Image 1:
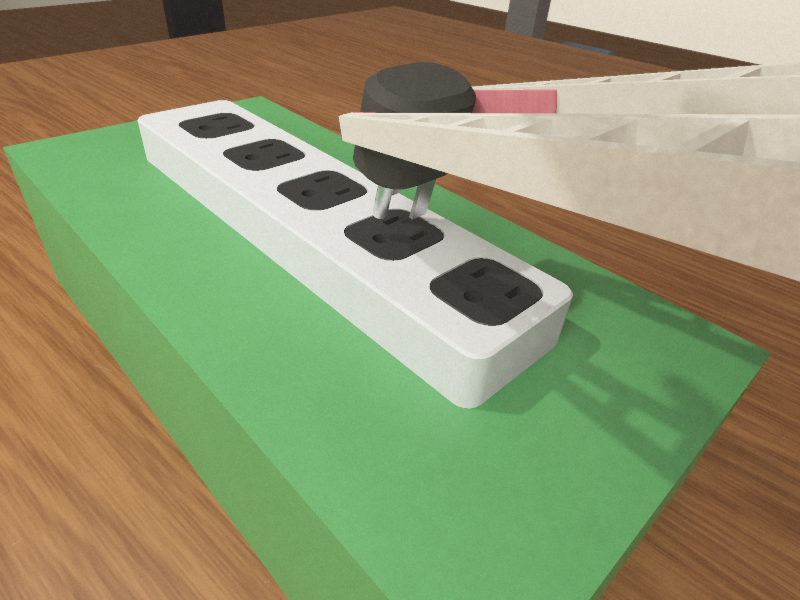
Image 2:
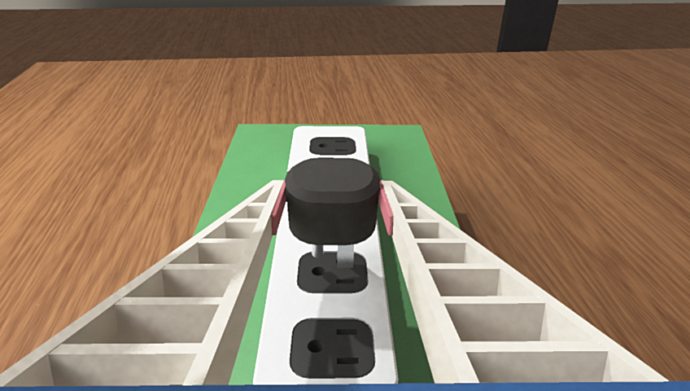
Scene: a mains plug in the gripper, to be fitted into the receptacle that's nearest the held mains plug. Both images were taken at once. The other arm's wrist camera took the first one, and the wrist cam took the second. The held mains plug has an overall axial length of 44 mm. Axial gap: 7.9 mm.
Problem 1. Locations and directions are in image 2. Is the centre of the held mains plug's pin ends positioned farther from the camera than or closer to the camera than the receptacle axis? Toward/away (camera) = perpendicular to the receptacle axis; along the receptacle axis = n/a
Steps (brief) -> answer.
Image 2: bottom at (332, 254), receptacle at (332, 271)
Image 1: bottom at (392, 210), receptacle at (394, 232)
Let g be the gap along the axis, d the offset away from image 2's camera, and s the offset to the right in image 2
s ≈ -0.1 mm
In image 2 it looks 6.9 mm out along the axis: 0.76 g + 0.65 d = 6.9
In image 1 it looks -1.0 mm across the axis (right is positive): -0.71 d + 0.71 s = -1.0
Solving: g = 8.0 mm, d = 1.3 mm
=> Farther
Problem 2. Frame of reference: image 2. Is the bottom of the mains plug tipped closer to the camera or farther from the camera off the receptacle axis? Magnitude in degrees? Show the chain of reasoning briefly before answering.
If it were straight, the mains plug would be seen about 51° from end-on
It's seen about 40° from end-on
Its rear end leans 51 - 40 = 11° closer to the camera, so its bottom points farther from the camera
=> 11° farther
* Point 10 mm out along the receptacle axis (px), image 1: (396, 205)
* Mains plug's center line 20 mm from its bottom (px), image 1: (405, 156)
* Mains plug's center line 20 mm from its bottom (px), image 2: (332, 220)
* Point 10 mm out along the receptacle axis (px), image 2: (332, 252)
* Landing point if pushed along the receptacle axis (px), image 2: (332, 269)
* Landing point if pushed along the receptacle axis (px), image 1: (391, 231)
